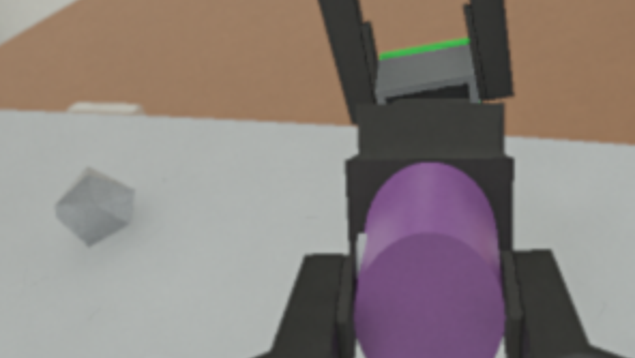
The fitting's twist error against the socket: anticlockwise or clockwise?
The twist error is clockwise.

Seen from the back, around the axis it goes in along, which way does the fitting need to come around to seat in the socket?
Counterclockwise

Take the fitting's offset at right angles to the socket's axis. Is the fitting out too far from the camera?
No

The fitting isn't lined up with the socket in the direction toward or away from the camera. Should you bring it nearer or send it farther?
Farther
